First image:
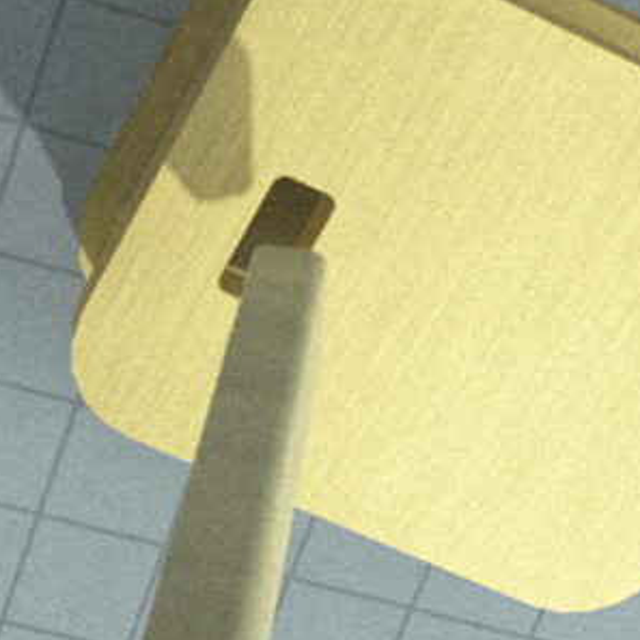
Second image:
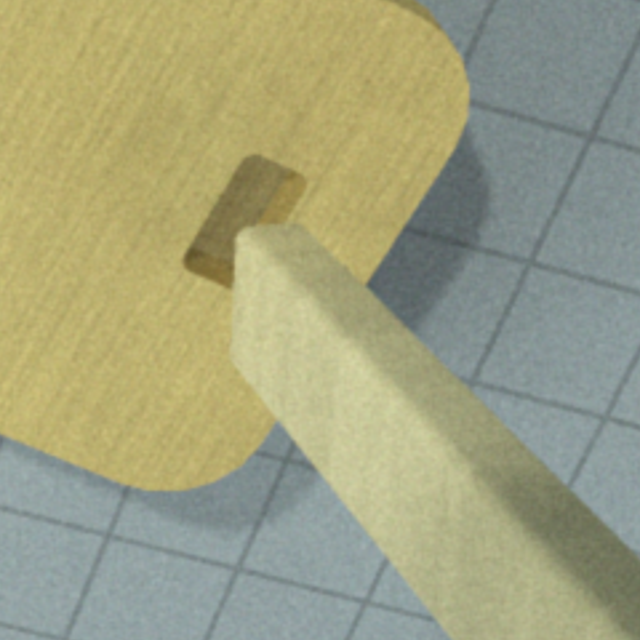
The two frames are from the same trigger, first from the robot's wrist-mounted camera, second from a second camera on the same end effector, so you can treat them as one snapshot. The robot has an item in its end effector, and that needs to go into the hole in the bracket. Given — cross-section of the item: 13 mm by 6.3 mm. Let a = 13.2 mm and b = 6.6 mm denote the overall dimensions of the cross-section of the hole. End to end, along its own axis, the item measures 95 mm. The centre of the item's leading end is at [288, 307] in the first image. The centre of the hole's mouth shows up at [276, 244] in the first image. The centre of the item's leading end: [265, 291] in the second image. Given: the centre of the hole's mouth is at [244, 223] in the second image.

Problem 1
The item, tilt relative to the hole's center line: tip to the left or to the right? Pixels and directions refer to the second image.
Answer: left
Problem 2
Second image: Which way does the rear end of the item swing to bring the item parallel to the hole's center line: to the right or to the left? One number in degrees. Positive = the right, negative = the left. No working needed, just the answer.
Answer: -14
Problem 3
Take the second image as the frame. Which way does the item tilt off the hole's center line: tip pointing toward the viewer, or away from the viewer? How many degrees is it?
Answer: away, 1°
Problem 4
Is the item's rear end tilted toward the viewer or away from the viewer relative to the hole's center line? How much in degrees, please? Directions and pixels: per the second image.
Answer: toward, 1°
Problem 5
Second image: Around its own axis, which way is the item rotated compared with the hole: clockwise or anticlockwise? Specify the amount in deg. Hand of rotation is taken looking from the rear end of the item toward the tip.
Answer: anticlockwise, 25°
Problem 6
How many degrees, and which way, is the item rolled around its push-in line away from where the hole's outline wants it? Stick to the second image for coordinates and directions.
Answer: 25° counterclockwise.
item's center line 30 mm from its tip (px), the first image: [228, 559]
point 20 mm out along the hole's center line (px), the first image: [299, 359]
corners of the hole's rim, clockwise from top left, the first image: [278, 171], [341, 199], [274, 314], [212, 287]
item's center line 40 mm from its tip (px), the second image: [501, 556]
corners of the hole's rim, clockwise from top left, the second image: [248, 149], [312, 178], [240, 293], [176, 266]
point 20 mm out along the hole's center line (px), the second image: [280, 344]
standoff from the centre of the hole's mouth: 11.8 mm
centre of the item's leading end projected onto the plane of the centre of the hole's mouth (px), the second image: [244, 223]
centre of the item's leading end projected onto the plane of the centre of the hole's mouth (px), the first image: [275, 244]
